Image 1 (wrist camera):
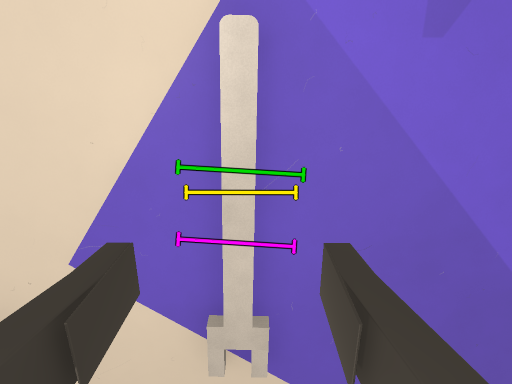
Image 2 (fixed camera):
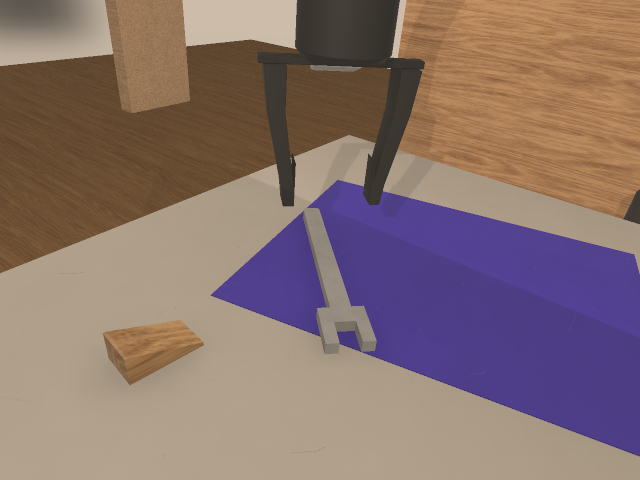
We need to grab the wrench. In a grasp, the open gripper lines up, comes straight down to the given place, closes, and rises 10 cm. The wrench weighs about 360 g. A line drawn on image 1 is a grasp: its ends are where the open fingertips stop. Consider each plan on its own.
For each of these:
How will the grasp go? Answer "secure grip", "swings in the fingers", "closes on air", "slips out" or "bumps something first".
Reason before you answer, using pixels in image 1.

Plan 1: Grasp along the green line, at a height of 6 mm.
Open fingertips: [178, 167] and [303, 174]
Way in: clear.
The fingers overlap it by 5 mm from their tips.
Width at the pads: 18 mm
Once gripped, the pads press on it head-on.
Weight: about 360 g
Center of mass: [238, 243], 44 mm horizontally from the middle of where it's gripped
The pads can hold that.
Answer: secure grip

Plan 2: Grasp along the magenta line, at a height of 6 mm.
Open fingertips: [178, 239] and [294, 246]
Way in: clear.
The fingers overlap it by 5 mm from their tips.
Width at the pads: 18 mm
Once gripped, the pads press on it head-on.
Weight: about 360 g
Center of mass: [238, 243], 1 mm horizontally from the middle of where it's gripped
The pads can hold that.
Answer: secure grip
